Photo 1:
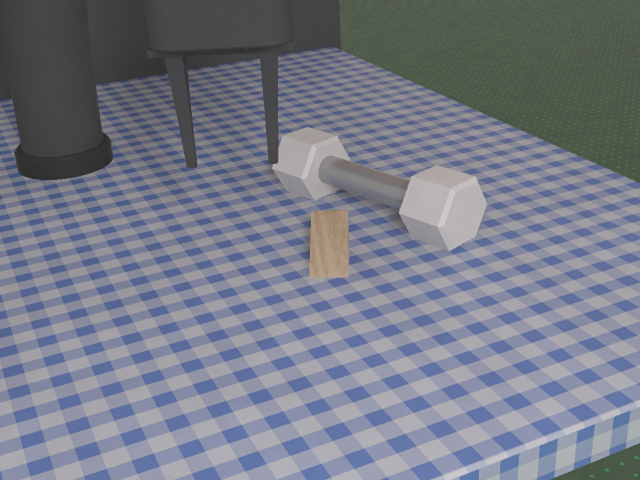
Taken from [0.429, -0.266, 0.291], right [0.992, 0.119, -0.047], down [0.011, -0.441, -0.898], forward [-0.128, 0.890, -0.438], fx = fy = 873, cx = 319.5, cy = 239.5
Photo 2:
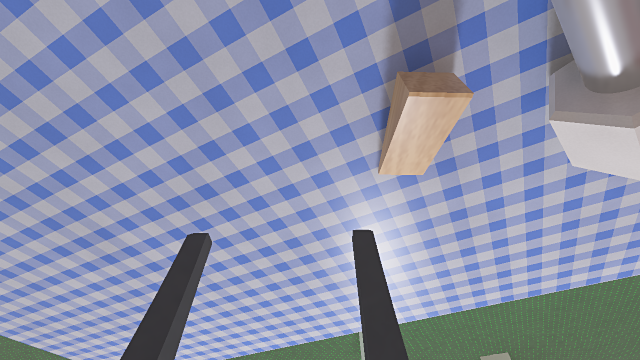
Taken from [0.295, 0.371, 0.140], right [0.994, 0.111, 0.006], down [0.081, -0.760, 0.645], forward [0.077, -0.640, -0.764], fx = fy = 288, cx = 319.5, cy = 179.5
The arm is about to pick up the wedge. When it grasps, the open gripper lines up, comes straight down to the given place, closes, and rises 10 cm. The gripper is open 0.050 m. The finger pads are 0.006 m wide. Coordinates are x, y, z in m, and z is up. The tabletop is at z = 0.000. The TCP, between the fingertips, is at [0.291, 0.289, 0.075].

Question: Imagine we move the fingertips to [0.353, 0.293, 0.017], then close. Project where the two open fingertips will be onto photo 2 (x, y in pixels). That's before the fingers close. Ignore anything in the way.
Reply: [365, 150] and [462, 148]

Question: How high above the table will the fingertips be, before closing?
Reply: 0.017 m

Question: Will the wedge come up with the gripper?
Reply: No.

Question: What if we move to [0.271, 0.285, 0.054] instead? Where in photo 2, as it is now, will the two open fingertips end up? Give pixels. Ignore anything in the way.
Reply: [175, 200] and [297, 197]

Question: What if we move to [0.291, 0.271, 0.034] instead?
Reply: [238, 194] and [338, 192]
